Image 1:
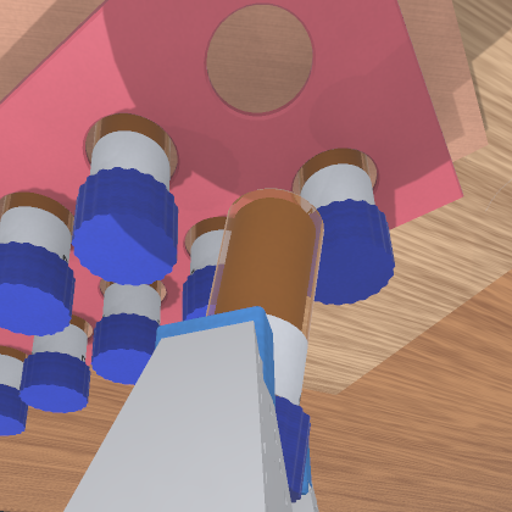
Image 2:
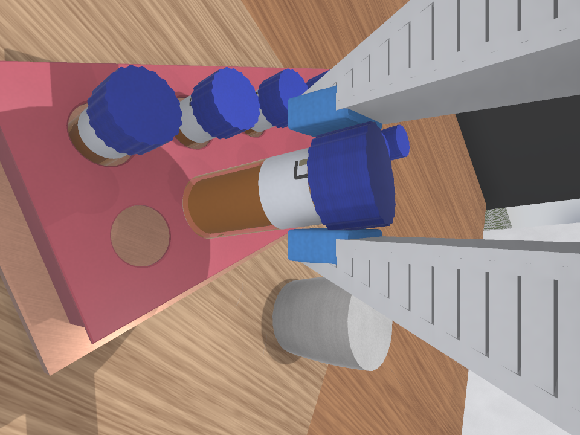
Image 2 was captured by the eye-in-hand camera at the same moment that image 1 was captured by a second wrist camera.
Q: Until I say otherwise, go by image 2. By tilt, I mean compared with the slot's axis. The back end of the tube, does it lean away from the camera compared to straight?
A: Yes

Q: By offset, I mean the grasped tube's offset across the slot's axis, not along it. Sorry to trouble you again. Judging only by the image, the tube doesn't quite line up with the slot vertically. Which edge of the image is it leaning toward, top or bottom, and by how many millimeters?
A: Top, 4.5 mm

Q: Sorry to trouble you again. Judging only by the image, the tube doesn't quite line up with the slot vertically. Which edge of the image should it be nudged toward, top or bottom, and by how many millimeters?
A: Bottom, 4.5 mm
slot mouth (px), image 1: (259, 67)
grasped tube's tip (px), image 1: (275, 222)
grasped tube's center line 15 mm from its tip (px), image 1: (262, 294)
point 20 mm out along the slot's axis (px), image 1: (264, 141)
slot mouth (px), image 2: (143, 235)
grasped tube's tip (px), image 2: (204, 207)
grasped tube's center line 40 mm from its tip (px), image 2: (343, 181)
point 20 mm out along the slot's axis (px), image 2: (176, 229)
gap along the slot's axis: 34.8 mm
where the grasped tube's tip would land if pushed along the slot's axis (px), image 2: (142, 222)
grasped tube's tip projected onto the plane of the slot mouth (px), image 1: (266, 89)

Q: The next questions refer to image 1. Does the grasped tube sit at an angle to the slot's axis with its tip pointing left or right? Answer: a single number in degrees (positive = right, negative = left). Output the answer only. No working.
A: 12
